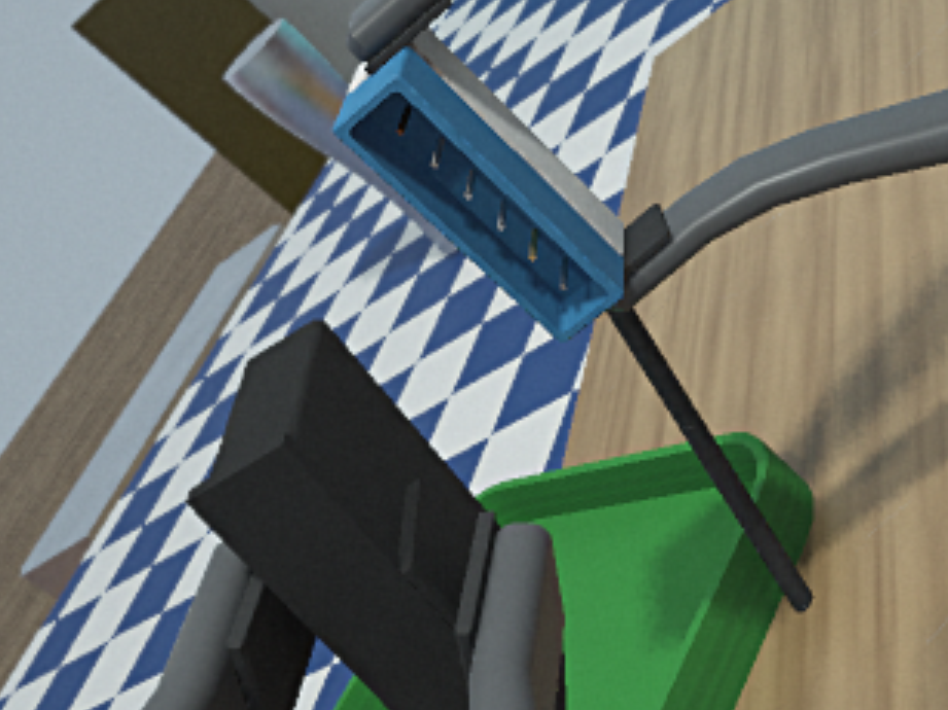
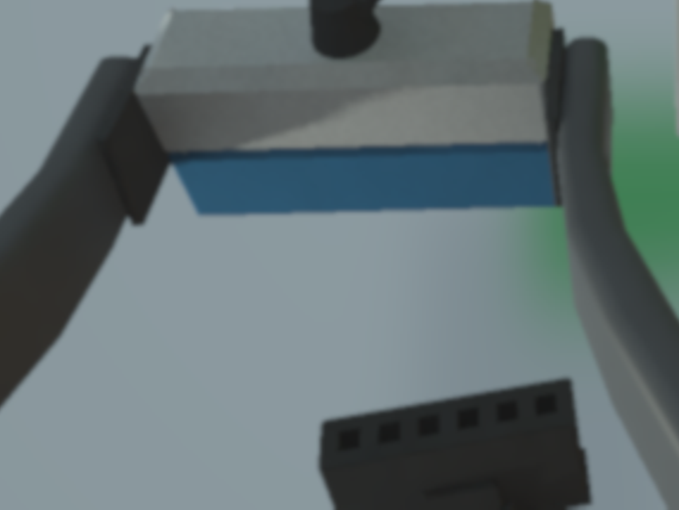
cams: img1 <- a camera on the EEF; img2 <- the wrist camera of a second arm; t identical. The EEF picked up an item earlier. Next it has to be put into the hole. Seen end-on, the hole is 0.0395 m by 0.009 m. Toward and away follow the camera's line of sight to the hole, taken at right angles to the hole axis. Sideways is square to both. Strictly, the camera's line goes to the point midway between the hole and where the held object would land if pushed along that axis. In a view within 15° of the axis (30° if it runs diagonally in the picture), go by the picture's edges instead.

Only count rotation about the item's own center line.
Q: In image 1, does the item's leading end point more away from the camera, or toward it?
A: Away
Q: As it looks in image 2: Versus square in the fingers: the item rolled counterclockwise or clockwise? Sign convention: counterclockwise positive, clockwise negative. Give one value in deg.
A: -27
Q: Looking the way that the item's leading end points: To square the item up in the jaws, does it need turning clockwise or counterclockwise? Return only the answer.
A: Clockwise
